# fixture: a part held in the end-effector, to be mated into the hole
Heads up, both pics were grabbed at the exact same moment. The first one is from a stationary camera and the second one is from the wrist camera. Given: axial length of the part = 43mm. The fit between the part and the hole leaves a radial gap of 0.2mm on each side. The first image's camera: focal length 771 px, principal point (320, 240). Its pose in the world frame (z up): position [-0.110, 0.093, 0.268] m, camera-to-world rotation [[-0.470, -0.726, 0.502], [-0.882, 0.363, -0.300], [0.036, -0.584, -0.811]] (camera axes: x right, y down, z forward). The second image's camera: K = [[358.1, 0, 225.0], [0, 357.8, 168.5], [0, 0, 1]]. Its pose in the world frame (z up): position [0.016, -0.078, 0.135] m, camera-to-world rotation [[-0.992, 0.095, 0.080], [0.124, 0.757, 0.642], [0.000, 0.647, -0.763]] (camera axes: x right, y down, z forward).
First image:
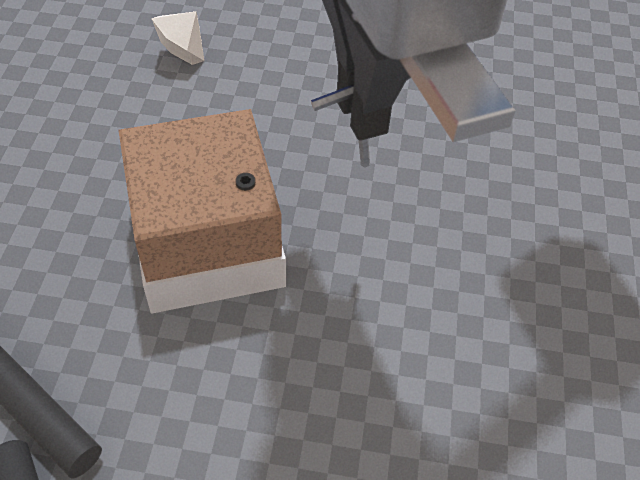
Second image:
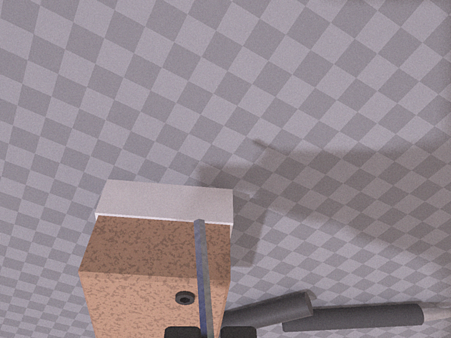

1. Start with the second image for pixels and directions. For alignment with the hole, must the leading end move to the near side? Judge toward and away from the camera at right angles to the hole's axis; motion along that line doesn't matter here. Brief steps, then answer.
The second image: leading end at (199, 221), hole at (184, 300)
The first image: leading end at (365, 163), hole at (245, 180)
Let g be the gap along the axis, d the offset away from the second image's camera, and s the offset to the right in the second image
s ≈ 2.2 mm
In the second image it looks -19.5 mm out along the axis: 0.87 g + 0.49 d = -19.5
In the first image it looks 40.4 mm across the axis (right is positive): -0.99 d + 0.15 s = 40.4
Solving: g = 0.4 mm, d = -40.5 mm
So: no
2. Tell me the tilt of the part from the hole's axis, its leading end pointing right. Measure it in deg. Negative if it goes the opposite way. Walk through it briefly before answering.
Leading end at (199, 221)
20 mm back along its center line: (204, 297)
If it were straight, that would be at (194, 290)
The difference has a component of 11.5 px right
At about 4.48 px/mm, that's 11.5 / 4.48 = 2.6 mm
Its tail end leans asin(2.6 / 20) = 7° that way, so its leading end points left
So: -7
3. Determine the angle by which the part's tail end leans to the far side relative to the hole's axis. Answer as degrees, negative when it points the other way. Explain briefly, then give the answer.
Leading end at (199, 221)
20 mm back along its center line: (204, 297)
If it were straight, that would be at (194, 290)
The difference has a component of 8.1 px to the far side
At about 2.4 px/mm, that's 8.1 / 2.4 = 3.4 mm
Its tail end leans asin(3.4 / 20) = 10° that way, so its leading end points to the near side
So: 10
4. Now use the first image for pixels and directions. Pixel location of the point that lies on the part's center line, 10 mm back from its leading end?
(364, 147)
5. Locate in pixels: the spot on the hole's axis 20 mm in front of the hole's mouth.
(242, 138)
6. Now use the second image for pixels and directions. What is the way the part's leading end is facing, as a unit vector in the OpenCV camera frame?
[-0.11, -0.77, 0.63]
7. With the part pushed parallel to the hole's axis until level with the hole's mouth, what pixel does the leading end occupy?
(199, 220)
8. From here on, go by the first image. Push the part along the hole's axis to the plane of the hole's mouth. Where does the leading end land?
(365, 164)
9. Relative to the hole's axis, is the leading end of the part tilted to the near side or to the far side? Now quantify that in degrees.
10° to the far side
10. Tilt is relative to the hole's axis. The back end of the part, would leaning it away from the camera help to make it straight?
Yes
